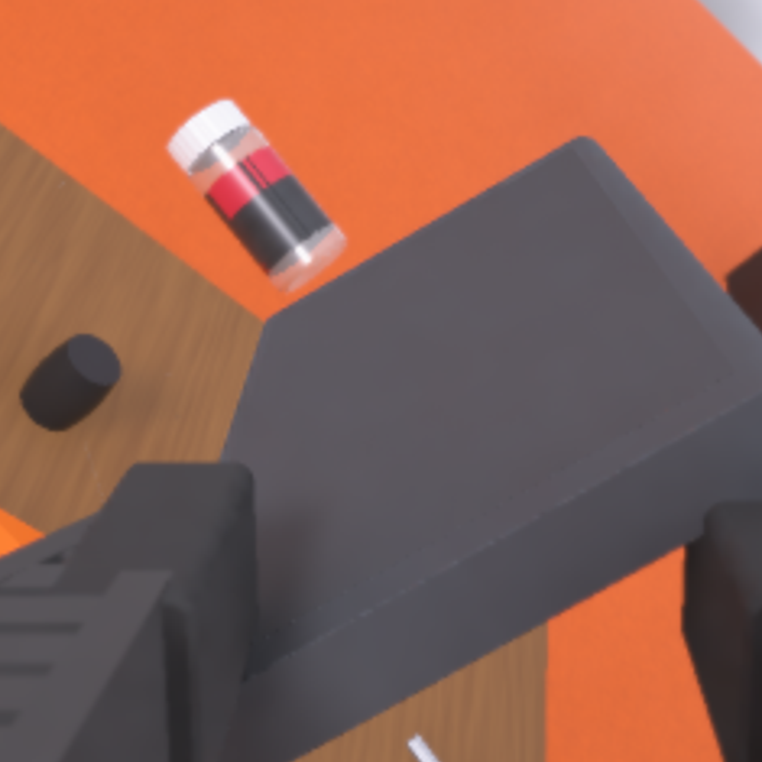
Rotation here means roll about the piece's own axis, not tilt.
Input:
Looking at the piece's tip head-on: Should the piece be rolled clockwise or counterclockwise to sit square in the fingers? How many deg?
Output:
30.4° counterclockwise
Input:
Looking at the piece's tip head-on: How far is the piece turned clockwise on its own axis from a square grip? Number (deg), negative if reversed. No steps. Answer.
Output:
30.4
